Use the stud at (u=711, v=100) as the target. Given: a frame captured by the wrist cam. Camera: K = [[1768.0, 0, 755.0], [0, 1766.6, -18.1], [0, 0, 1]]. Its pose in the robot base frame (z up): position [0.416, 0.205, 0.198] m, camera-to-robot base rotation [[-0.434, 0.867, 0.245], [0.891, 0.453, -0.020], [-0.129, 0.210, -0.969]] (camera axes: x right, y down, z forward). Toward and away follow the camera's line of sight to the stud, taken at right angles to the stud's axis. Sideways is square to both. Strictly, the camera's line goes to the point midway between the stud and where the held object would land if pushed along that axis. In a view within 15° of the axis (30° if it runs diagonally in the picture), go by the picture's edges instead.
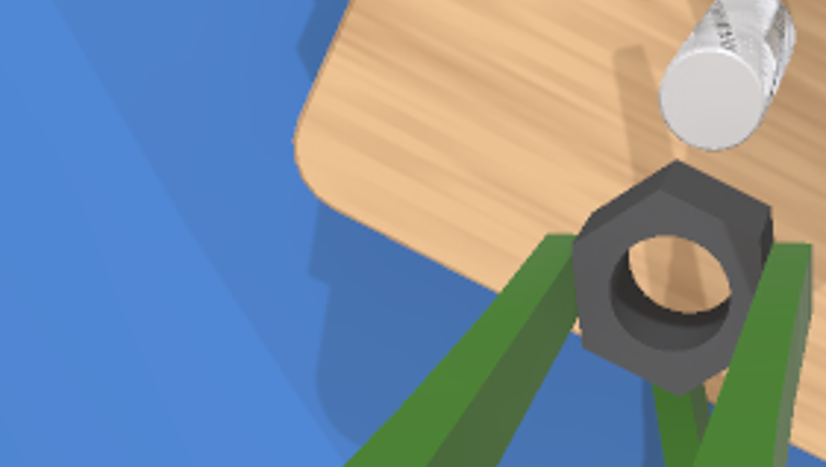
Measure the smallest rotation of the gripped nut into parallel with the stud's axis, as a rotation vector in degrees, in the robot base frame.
[0, 0, 0]
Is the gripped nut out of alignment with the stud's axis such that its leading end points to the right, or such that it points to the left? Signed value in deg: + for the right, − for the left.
0
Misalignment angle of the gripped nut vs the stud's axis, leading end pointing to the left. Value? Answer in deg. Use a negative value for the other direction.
0
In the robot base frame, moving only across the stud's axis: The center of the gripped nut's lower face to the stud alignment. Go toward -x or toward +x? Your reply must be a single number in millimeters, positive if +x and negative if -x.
-13
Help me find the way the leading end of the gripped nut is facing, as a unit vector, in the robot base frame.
[0.00, 0.00, -1.00]
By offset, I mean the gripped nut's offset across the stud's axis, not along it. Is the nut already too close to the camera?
No
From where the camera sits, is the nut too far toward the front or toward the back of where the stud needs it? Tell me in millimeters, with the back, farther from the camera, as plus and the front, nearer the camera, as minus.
+13 mm
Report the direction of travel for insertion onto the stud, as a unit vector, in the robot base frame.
[0.00, 0.00, -1.00]
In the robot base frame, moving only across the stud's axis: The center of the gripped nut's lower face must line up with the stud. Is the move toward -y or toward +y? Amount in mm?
-y, 4 mm
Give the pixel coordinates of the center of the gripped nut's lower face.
(686, 258)
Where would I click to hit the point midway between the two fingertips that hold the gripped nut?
(682, 265)
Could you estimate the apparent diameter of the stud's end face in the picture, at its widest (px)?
107 px
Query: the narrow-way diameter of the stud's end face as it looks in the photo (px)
101 px
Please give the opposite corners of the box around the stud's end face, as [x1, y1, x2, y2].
[658, 48, 764, 151]
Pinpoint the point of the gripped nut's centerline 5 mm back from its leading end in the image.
(676, 278)
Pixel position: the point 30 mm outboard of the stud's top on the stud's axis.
(648, 213)
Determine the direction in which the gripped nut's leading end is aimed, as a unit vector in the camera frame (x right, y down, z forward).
[0.12, -0.21, 0.97]
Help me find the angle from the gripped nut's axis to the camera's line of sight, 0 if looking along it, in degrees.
23 degrees
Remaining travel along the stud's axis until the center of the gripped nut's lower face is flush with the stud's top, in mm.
4 mm
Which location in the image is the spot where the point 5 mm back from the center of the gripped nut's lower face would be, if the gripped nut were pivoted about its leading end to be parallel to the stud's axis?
(676, 279)
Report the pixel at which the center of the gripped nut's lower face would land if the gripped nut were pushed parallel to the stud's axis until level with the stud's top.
(694, 240)
